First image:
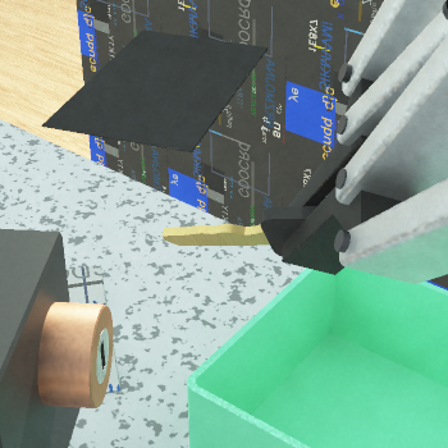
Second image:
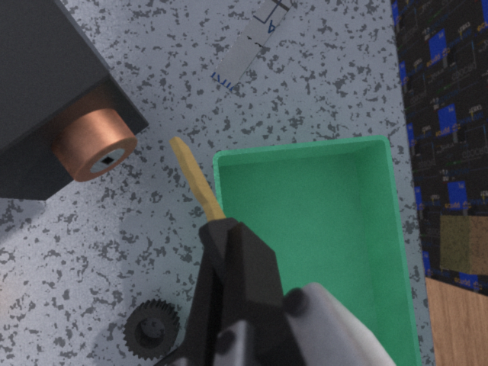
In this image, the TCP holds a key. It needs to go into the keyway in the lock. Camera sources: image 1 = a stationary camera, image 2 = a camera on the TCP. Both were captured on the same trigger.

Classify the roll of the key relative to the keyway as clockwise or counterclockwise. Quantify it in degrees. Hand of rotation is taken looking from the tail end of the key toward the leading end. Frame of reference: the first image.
counterclockwise, 24.7 degrees
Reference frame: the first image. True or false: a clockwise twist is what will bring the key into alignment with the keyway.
True
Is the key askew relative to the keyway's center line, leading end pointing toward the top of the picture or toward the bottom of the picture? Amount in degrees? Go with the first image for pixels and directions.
down, 2.1 degrees
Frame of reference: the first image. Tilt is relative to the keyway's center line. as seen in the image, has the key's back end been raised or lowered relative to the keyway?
it's been raised.
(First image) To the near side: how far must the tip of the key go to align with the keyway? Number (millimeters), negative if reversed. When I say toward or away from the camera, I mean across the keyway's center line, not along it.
3.0
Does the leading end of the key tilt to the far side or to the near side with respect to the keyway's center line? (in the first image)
far side
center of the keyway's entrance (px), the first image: (102, 356)
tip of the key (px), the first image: (164, 234)
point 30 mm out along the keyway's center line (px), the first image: (220, 362)
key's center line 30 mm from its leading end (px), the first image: (273, 233)
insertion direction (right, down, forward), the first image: [-1.00, -0.04, 0.05]
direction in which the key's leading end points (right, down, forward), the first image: [-0.95, 0.04, 0.29]
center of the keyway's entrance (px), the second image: (107, 160)
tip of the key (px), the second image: (173, 139)
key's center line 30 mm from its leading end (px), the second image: (219, 226)
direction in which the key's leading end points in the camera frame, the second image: [-0.47, -0.85, 0.23]
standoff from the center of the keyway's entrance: 13.2 mm
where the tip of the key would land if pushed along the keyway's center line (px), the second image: (147, 104)
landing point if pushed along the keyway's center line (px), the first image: (114, 231)
